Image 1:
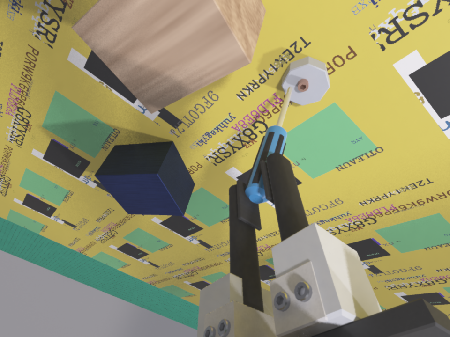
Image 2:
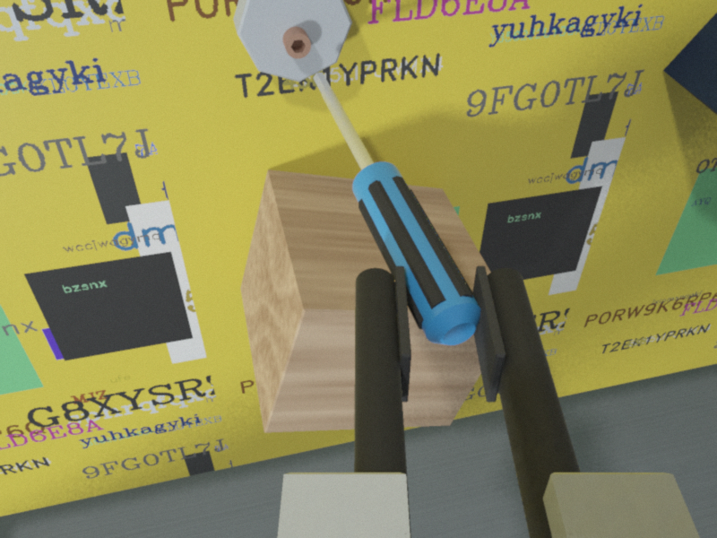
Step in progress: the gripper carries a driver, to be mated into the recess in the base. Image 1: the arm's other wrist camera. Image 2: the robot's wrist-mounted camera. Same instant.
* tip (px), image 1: [290, 88]
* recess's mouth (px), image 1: [303, 87]
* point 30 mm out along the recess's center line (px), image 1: [302, 109]
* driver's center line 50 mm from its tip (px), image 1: [278, 128]
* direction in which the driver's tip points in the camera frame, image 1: [0.31, -0.72, 0.62]
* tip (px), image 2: [318, 77]
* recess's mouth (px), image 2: [298, 46]
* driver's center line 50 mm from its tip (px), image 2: [369, 169]
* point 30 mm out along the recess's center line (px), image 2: [316, 89]
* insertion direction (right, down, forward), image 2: [-0.24, -0.66, 0.71]
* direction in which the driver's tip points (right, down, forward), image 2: [-0.32, -0.70, 0.63]
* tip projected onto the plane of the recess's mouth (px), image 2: [315, 69]
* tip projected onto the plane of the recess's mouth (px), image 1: [290, 84]

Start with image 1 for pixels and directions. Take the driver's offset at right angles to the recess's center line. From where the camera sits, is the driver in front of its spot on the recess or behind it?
in front

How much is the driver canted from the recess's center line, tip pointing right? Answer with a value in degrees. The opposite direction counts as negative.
7

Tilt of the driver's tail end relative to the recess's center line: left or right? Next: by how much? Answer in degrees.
left, 7 degrees

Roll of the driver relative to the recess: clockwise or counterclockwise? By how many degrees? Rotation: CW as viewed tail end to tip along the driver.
clockwise, 6 degrees
